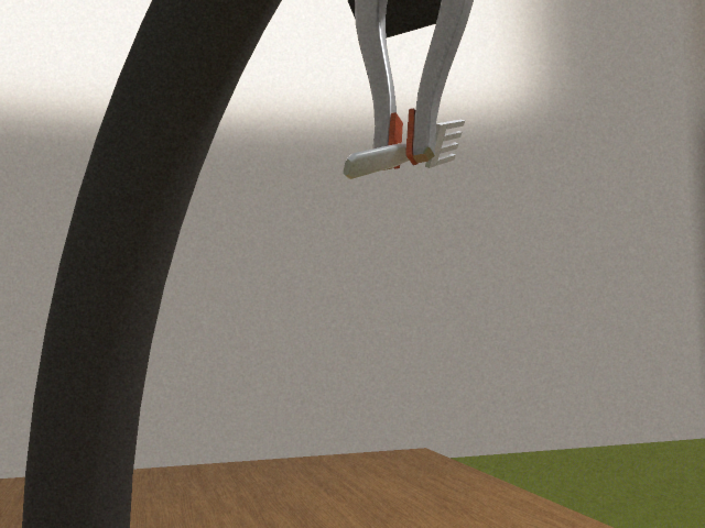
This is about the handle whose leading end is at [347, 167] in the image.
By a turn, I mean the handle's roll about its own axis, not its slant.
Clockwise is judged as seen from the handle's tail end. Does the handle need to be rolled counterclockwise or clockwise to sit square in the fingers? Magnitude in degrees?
28° clockwise
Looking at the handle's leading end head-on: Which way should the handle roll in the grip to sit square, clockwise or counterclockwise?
Counterclockwise
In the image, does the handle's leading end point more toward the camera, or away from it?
Toward
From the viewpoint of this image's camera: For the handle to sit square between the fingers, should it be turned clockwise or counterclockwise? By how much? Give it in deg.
28° counterclockwise
